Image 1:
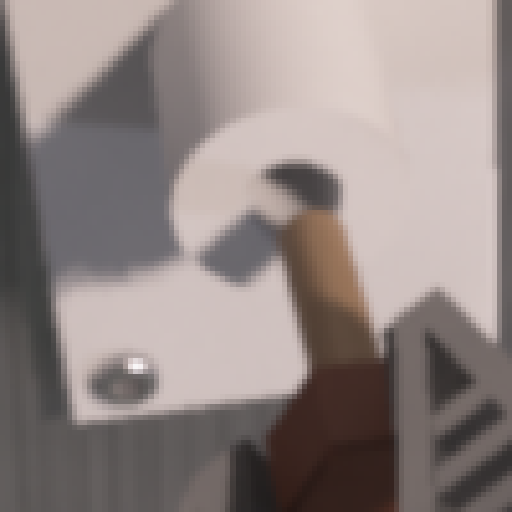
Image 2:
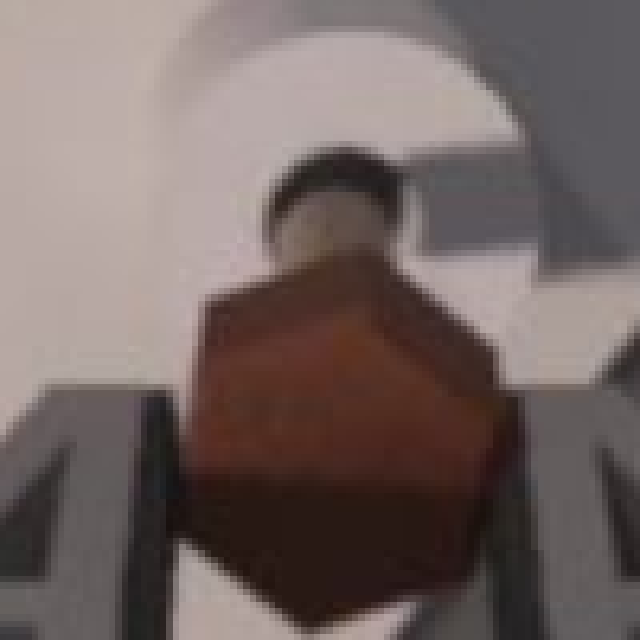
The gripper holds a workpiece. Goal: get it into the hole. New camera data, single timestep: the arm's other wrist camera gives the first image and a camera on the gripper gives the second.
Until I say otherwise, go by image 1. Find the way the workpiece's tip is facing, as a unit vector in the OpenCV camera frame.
[-0.12, -0.54, 0.83]
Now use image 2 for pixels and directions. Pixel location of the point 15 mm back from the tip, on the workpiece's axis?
(336, 356)
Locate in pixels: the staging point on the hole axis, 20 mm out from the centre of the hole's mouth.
(387, 348)
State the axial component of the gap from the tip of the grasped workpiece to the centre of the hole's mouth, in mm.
4.6
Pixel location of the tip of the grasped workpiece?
(335, 245)
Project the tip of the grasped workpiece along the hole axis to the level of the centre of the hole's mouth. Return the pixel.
(328, 220)
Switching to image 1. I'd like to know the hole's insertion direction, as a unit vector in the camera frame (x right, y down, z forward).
[-0.10, -0.61, 0.79]
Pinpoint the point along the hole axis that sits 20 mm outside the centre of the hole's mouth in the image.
(330, 396)
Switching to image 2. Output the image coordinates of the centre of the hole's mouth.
(347, 225)
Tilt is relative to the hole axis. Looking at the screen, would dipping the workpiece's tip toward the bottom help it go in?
Yes
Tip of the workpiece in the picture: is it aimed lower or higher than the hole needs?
higher
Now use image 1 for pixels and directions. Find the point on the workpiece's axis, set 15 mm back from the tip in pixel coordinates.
(347, 372)
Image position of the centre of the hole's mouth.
(292, 201)
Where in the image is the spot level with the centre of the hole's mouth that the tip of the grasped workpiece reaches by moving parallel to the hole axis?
(303, 196)
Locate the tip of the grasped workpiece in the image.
(311, 238)
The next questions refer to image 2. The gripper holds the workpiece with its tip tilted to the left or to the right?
The tip is tilted to the right.
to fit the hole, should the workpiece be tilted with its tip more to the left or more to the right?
left
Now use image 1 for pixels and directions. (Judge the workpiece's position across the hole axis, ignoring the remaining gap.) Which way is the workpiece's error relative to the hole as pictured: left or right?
Right
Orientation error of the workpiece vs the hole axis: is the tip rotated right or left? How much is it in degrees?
2.1 degrees left
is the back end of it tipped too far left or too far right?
right
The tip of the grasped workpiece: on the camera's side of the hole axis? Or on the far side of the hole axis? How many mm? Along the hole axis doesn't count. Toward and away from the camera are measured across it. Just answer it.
0.2 mm to the camera's side
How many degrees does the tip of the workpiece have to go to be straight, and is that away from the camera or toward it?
4.5°, toward the camera
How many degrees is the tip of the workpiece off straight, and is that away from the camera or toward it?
4.5°, away from the camera
